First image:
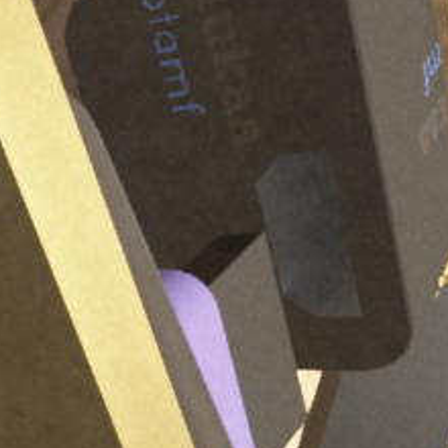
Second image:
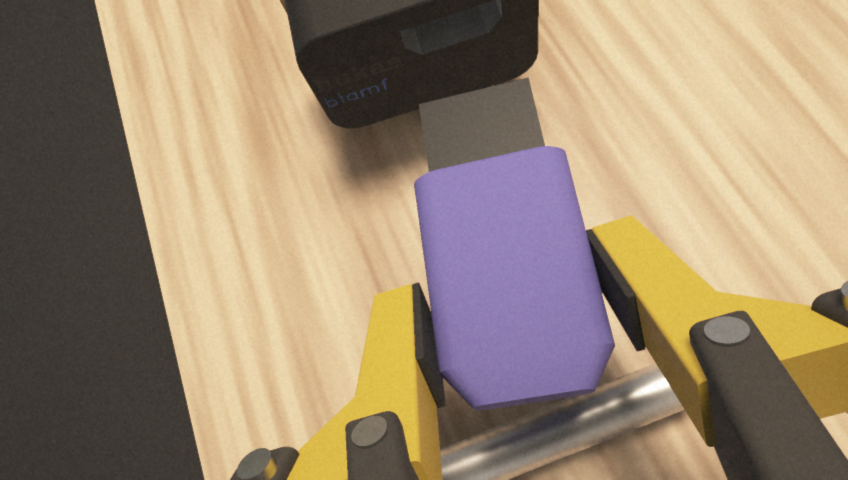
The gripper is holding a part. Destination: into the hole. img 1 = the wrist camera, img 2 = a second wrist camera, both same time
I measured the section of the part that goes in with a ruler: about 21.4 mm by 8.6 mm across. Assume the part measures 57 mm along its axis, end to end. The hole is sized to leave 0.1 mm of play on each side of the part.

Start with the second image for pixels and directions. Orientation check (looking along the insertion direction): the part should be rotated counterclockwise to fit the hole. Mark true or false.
False
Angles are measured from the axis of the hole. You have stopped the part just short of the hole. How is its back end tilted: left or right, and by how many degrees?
Left, 7°
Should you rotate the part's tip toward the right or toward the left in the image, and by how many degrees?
Toward the left, 7°
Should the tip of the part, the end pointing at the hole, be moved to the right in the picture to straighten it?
No
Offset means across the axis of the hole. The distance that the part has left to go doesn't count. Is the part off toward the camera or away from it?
toward
